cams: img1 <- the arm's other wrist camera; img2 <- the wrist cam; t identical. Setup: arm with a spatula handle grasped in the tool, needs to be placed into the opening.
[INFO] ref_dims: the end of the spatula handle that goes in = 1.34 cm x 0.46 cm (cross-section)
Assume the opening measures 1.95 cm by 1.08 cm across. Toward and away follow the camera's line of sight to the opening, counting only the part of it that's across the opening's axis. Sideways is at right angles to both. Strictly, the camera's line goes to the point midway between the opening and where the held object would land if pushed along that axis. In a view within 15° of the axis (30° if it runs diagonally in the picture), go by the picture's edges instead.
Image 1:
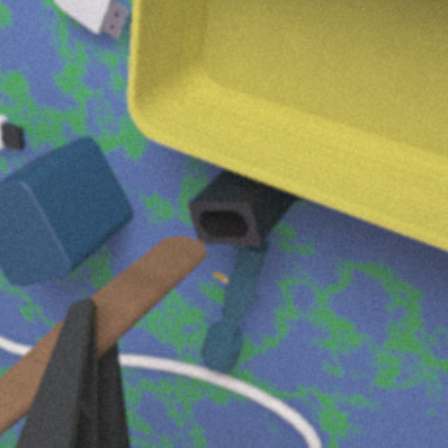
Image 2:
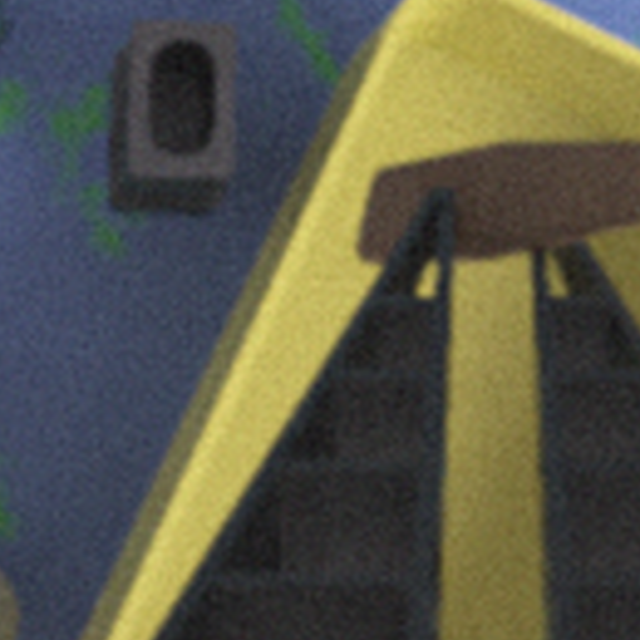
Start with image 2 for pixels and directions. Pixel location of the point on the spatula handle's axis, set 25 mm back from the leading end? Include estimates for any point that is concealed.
(428, 209)

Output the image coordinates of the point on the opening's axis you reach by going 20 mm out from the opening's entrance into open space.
(191, 78)

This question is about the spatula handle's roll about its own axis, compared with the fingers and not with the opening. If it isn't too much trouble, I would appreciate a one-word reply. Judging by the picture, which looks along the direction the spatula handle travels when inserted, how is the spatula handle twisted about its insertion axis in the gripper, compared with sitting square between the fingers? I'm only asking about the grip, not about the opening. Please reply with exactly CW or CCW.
CW

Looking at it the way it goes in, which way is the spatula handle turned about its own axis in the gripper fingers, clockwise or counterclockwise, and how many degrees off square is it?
14° clockwise

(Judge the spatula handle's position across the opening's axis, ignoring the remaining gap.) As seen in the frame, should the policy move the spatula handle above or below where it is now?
Above

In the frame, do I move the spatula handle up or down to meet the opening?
up

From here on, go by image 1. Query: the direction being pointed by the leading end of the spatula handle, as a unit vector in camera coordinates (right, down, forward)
[0.53, -0.26, 0.80]

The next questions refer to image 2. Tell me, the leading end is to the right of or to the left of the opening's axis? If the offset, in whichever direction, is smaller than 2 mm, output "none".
Right

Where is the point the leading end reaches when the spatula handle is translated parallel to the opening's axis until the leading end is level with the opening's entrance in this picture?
(318, 242)

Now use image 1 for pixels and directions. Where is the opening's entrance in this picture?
(223, 223)

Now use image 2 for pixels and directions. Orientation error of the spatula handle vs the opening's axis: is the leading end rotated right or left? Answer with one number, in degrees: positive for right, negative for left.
-6

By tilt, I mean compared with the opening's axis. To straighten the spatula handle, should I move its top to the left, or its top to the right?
Top to the left

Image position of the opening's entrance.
(182, 98)

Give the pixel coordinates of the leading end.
(371, 216)

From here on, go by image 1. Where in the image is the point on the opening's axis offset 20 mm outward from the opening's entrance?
(195, 253)

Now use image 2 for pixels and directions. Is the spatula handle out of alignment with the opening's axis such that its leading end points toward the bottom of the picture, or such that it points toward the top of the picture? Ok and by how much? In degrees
3 degrees up

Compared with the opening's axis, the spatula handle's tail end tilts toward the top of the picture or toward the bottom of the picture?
Down

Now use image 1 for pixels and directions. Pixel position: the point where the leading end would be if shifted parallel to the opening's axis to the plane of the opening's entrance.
(267, 163)

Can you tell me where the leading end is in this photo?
(191, 242)

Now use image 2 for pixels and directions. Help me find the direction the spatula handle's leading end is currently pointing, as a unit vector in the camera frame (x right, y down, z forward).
[-0.34, 0.10, 0.94]

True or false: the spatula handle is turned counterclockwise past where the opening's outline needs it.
False

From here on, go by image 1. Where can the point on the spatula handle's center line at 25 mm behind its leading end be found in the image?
(141, 285)
